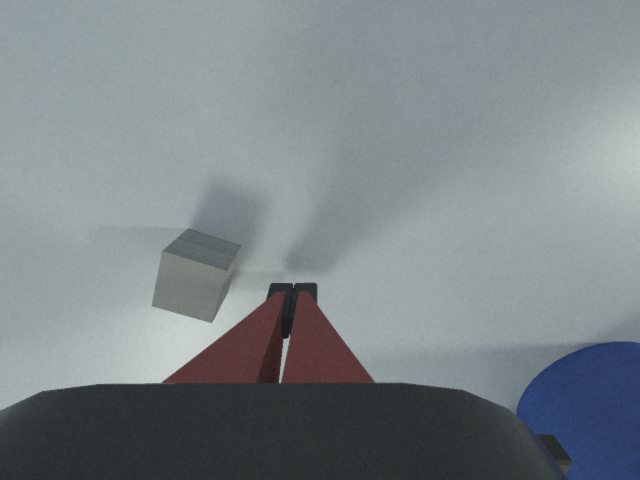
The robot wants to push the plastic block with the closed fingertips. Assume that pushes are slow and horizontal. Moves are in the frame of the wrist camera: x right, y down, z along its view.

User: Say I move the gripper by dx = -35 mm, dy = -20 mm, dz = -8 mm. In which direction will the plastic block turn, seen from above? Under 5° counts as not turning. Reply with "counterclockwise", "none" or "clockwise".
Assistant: counterclockwise
